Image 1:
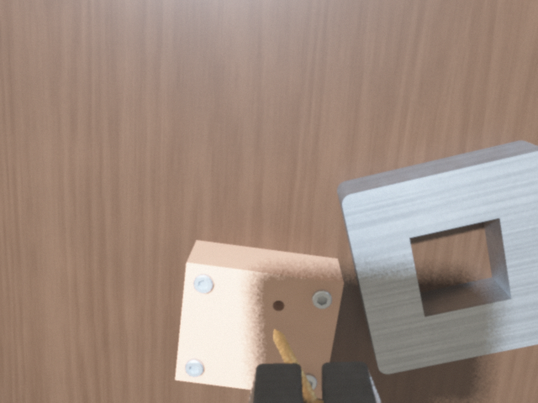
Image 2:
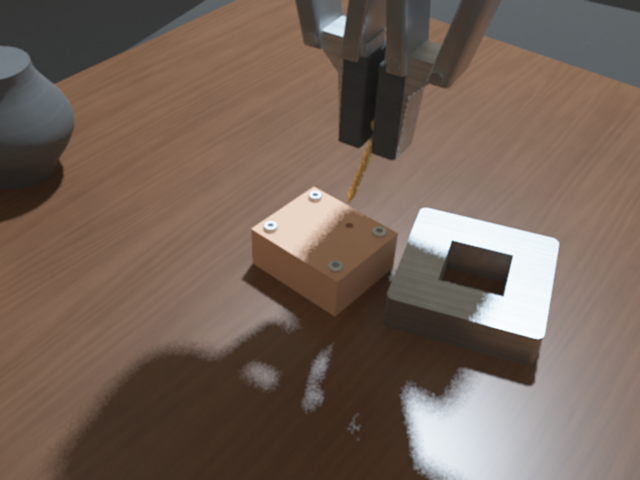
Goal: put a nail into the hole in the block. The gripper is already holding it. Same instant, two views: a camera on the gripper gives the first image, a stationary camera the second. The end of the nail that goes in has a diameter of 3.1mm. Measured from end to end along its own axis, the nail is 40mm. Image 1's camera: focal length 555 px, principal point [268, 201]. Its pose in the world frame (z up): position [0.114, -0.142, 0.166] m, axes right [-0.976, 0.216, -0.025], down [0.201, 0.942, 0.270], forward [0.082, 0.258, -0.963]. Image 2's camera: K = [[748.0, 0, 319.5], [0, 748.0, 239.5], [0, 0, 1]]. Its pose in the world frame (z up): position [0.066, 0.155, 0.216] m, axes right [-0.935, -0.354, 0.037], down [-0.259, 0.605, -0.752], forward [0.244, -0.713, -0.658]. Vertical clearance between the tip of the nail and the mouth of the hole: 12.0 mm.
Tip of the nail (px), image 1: [274, 329]
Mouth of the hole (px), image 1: [278, 305]
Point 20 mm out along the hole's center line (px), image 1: [277, 341]
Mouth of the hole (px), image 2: [349, 225]
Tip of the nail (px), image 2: [348, 202]
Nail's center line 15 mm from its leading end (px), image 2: [359, 175]
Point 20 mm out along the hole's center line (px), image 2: [352, 186]
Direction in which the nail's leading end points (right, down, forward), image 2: [-0.26, 0.66, 0.71]
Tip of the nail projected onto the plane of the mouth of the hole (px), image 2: [346, 226]
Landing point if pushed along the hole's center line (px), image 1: [275, 309]
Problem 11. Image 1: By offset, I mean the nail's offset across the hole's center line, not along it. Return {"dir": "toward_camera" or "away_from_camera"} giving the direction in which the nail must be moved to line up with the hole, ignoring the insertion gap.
{"dir": "toward_camera"}
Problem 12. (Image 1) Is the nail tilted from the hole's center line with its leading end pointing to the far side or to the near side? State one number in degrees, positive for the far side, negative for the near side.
3
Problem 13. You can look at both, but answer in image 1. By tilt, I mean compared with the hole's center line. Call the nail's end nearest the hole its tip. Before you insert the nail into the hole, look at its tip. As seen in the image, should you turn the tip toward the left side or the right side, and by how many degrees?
The right side, 14 degrees
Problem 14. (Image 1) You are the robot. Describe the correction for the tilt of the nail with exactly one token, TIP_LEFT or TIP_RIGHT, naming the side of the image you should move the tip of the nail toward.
TIP_RIGHT
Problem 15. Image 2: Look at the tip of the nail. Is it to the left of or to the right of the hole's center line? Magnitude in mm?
1 mm left
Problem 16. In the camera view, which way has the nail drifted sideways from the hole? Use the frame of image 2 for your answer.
To the left
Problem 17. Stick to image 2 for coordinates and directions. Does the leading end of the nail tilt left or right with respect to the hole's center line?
Left
